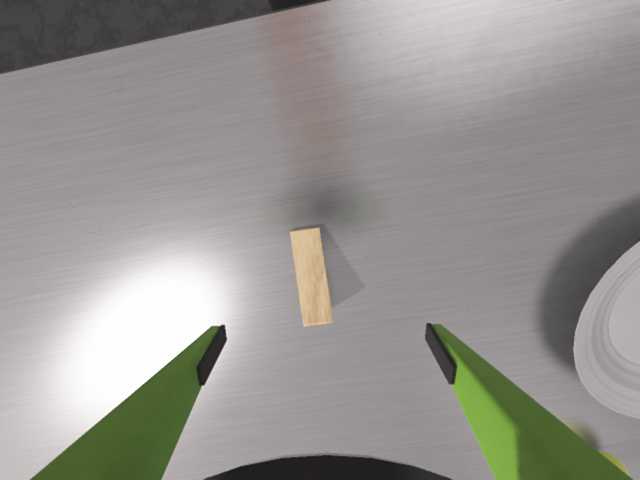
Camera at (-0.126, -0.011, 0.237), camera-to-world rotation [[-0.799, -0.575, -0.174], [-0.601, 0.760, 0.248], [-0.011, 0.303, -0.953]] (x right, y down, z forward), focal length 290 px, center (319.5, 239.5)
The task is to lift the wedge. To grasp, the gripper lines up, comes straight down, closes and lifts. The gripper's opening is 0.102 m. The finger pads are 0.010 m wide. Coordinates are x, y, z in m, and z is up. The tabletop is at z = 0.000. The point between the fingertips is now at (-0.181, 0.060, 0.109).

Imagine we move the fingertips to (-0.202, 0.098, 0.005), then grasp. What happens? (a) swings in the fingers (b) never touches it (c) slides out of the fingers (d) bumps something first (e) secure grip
e

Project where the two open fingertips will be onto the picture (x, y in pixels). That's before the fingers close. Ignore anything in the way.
(261, 303) and (374, 302)

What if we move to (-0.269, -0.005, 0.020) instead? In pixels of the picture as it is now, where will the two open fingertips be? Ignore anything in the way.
(396, 268) and (524, 266)

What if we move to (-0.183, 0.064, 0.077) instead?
(242, 307) and (405, 306)

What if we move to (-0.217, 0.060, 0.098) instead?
(286, 353) and (465, 352)

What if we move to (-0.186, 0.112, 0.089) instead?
(200, 373) and (362, 372)

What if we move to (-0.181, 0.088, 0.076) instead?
(220, 330) and (377, 329)

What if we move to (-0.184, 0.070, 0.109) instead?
(221, 348) and (416, 346)
